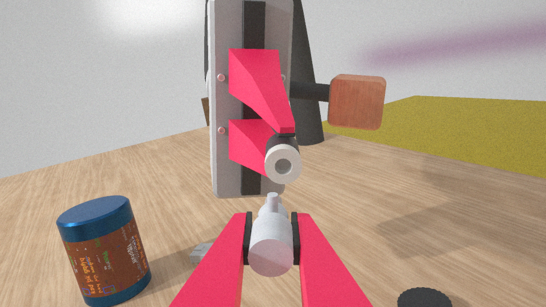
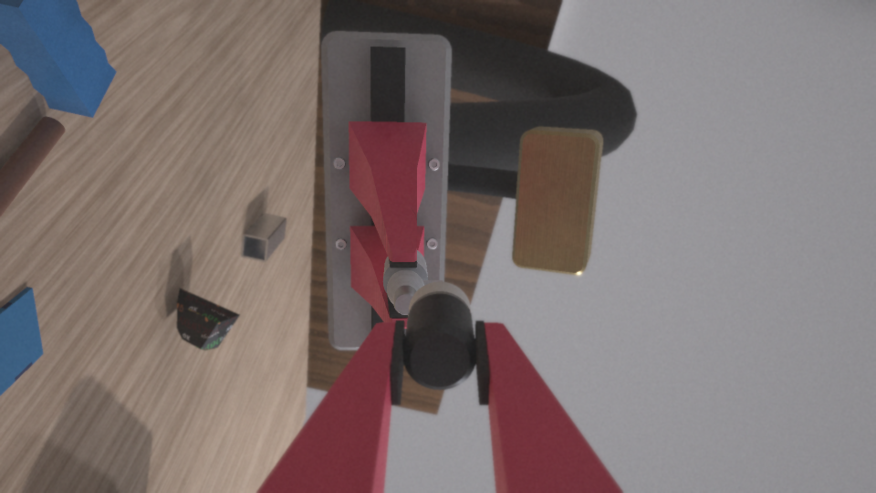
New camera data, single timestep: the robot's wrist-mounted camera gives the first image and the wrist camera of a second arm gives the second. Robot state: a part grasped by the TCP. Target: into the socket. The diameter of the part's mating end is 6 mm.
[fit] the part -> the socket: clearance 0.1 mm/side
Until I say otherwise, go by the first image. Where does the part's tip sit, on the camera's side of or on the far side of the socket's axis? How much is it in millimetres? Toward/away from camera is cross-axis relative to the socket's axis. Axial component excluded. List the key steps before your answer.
The first image: tip at (273, 201), socket at (283, 166)
The second image: tip at (405, 304), socket at (439, 310)
Let g be the gap along the axis, d the offset away from the first image's camera, and s the offset to the right in the first image
s ≈ -3.8 mm
In the first image it looks 11.4 mm out along the axis: 0.34 g + 0.94 d + 0.04 s = 11.4
In the second image it looks -8.2 mm across the axis (right is positive): -1.0 d + 0.07 s = -8.2
Solving: g = 12.0 mm, d = 7.9 mm
Answer: far side, 7.9 mm
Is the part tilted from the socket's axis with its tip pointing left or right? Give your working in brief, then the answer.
Tip at (273, 201)
30 mm back along its center line: (270, 254)
If it were straight, that would be at (274, 249)
The difference has a component of 3.4 px left
At about 3.74 px/mm, that's 3.4 / 3.74 = 0.9 mm
Its back end leans asin(0.9 / 30) = 2° that way, so its tip points right
Answer: right
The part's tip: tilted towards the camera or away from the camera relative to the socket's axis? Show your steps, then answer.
If it were straight, the part would be seen about 25° from end-on
It's seen about 28° from end-on
Its back end leans 28 - 25 = 3° away from the camera, so its tip points towards the camera
Answer: towards
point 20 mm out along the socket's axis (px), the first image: (285, 188)
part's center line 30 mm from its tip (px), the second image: (405, 268)
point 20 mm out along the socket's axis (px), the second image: (439, 280)
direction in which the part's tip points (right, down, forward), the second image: [0.06, 0.26, -0.96]
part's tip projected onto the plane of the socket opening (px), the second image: (403, 324)
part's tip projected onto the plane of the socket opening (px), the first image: (273, 187)
